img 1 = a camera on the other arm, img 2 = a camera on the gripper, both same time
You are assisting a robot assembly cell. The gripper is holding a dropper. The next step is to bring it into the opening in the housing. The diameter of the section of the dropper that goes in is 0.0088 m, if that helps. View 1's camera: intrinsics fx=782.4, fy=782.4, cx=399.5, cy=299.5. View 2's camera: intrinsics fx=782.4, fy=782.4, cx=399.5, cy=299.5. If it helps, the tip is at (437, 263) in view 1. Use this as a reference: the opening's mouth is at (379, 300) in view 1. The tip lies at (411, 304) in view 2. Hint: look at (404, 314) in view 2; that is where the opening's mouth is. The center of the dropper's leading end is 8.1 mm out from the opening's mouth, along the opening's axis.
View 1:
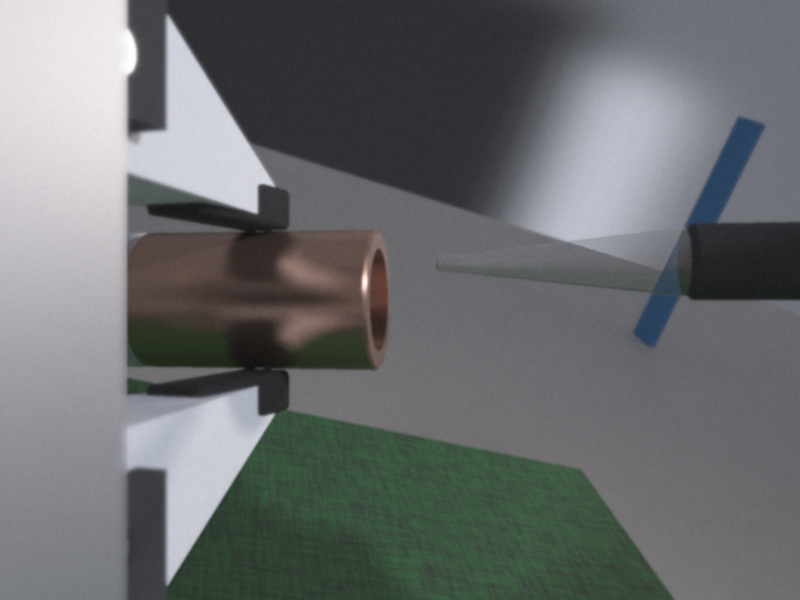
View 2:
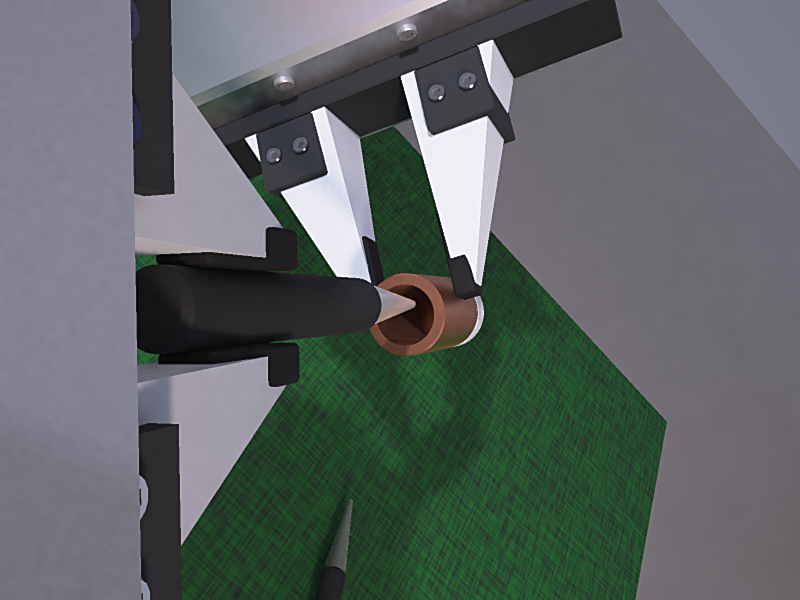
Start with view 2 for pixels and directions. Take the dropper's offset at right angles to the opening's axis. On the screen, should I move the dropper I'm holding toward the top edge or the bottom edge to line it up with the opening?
bottom
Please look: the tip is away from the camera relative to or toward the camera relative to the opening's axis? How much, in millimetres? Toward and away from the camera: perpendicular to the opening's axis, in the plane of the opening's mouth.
toward, 4.4 mm
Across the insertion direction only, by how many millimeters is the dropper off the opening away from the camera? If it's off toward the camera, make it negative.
-4.4 mm
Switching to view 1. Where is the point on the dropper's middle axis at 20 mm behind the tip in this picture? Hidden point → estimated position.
(590, 262)
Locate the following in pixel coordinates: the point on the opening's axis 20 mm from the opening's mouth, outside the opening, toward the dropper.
(527, 300)
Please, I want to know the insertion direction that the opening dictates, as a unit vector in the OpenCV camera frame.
[-0.99, 0.00, 0.15]
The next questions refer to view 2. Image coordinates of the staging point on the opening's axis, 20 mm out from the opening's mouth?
(374, 316)
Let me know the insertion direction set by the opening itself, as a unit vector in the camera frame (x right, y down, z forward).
[0.32, 0.00, 0.95]
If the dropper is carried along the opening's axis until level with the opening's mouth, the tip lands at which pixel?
(422, 303)
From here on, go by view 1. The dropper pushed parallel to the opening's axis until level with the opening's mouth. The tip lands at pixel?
(377, 264)
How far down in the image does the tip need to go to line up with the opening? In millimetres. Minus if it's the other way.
+4.9
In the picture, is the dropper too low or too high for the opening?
It's too high in the picture.
